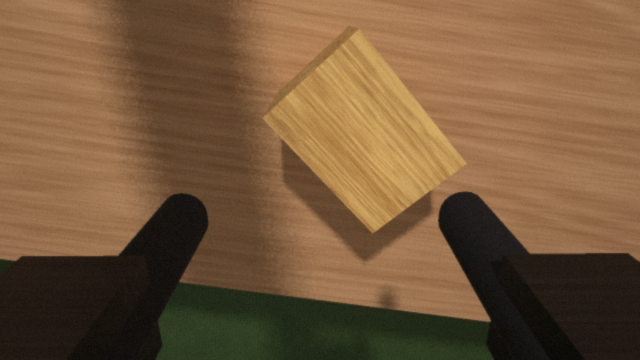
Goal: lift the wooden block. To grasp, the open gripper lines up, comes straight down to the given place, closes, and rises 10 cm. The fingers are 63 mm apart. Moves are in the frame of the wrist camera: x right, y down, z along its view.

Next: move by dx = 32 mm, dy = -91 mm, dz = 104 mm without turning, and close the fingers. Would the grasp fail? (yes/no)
yes
